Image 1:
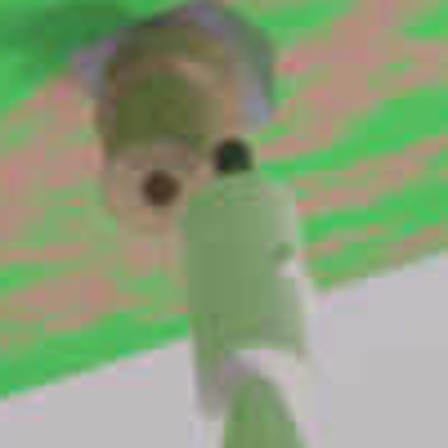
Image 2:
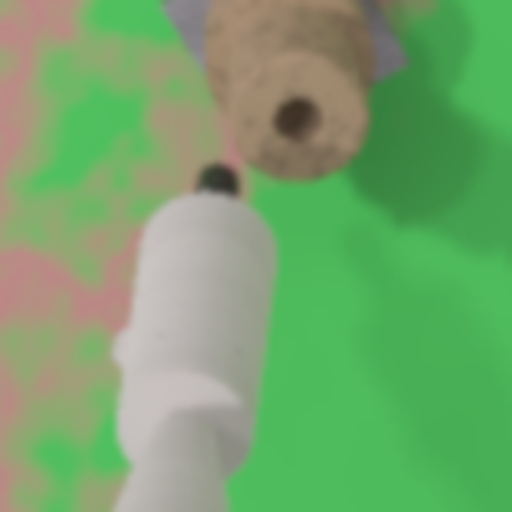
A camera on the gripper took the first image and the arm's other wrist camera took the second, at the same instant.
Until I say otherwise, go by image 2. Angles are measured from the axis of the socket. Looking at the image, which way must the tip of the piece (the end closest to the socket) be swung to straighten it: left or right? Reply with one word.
left
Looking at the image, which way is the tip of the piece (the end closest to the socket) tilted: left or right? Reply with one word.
right
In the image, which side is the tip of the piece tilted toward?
Right
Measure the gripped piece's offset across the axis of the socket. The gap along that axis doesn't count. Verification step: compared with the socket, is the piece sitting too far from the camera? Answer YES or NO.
YES
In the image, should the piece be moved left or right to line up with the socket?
Right
